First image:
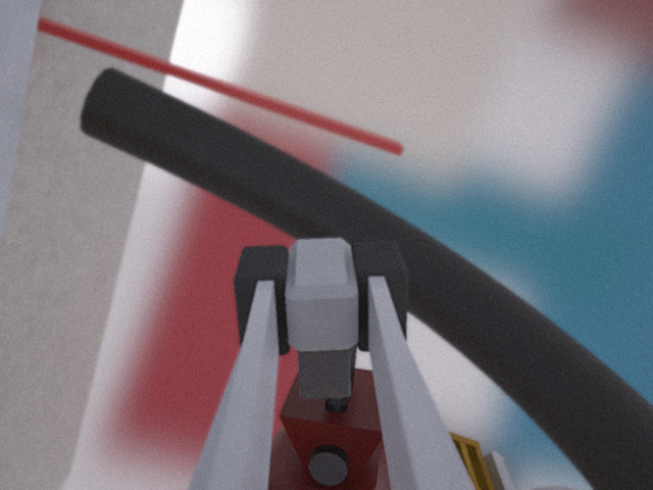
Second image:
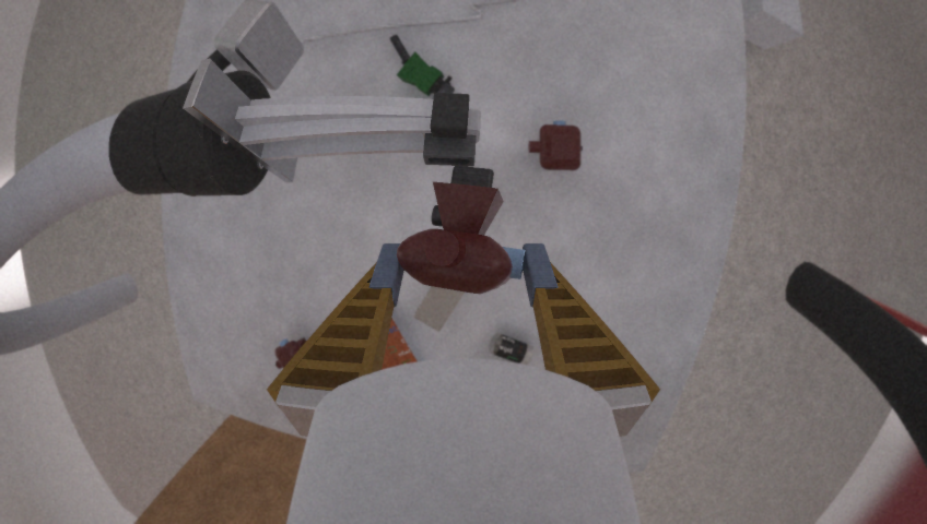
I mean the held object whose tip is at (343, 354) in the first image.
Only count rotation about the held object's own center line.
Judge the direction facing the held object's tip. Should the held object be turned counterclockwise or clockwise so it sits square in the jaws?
Counterclockwise

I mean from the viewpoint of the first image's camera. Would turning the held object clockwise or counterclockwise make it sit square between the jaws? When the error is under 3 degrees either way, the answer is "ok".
Counterclockwise

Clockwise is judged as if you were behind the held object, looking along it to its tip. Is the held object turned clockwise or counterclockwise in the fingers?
Counterclockwise

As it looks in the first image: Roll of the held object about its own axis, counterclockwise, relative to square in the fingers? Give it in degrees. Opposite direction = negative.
-12
